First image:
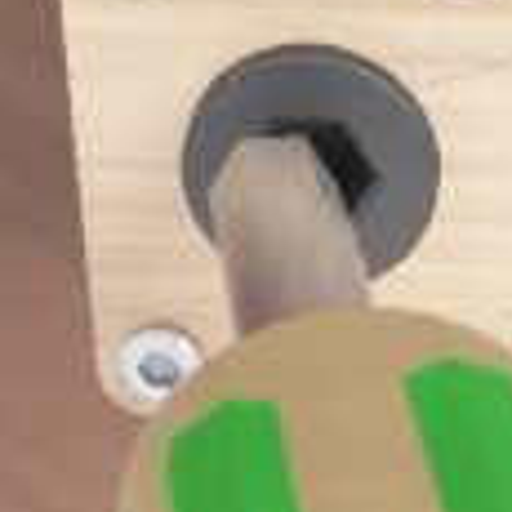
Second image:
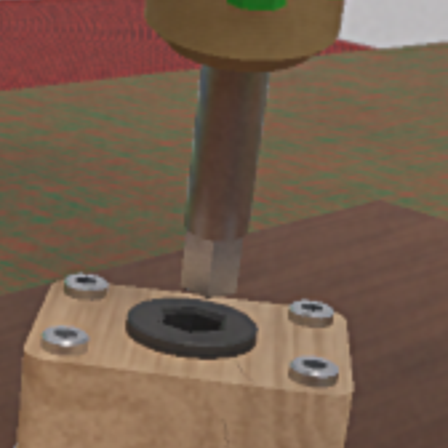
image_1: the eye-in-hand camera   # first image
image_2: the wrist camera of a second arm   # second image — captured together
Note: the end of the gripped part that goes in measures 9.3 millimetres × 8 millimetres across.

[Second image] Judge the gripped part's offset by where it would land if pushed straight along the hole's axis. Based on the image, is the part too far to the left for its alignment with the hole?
No
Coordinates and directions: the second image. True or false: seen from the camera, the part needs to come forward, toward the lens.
True
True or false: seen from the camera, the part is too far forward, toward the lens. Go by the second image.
False
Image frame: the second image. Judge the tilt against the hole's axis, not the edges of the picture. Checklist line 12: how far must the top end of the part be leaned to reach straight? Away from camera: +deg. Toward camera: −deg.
13°
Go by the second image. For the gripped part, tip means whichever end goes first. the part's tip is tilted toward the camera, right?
no
